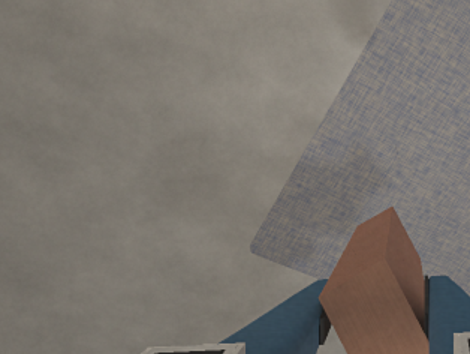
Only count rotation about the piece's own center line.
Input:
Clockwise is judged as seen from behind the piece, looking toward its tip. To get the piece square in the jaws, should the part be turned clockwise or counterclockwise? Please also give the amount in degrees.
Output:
28.7° clockwise

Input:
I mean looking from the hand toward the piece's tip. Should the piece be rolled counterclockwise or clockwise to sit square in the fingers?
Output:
clockwise

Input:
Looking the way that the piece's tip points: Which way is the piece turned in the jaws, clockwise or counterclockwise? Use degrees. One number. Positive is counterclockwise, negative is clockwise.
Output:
28.7

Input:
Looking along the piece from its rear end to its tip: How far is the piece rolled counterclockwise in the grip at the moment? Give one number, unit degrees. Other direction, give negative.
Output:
28.7
